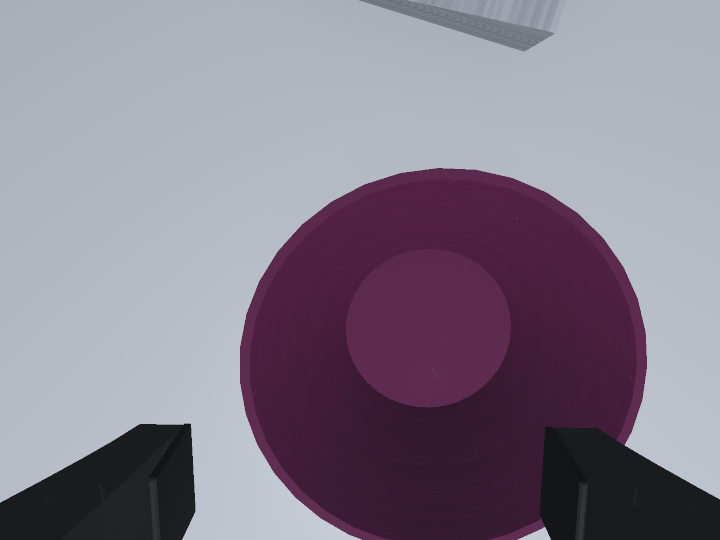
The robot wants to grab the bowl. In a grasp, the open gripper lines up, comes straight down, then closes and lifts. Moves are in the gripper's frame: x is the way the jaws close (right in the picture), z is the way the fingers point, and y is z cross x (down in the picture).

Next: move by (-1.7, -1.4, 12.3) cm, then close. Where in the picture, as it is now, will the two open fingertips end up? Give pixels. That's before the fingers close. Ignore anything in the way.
(238, 256) and (401, 257)

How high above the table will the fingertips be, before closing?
4.2 cm

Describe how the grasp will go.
It swings in the fingers, since they grip too far from its center of mass.

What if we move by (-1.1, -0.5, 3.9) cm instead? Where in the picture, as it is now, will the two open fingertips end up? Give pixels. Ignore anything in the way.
(191, 360) and (448, 362)

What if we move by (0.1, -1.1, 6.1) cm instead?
(257, 308) and (482, 309)
